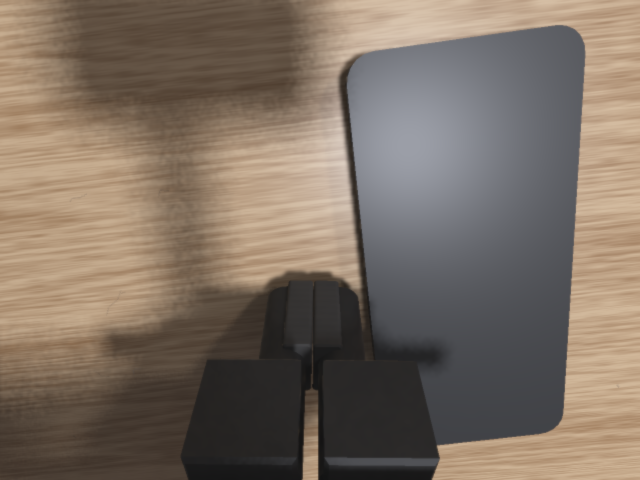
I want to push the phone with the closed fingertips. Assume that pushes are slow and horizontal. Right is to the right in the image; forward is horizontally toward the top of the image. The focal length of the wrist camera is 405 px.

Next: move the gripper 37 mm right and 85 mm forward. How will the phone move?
It slides, and turns clockwise by about 25° (seen from above).

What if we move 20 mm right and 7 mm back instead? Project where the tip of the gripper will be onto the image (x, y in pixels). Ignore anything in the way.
(369, 321)

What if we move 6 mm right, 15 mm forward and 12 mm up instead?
(333, 274)

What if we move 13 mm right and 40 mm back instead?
(347, 401)

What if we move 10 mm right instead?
(343, 302)
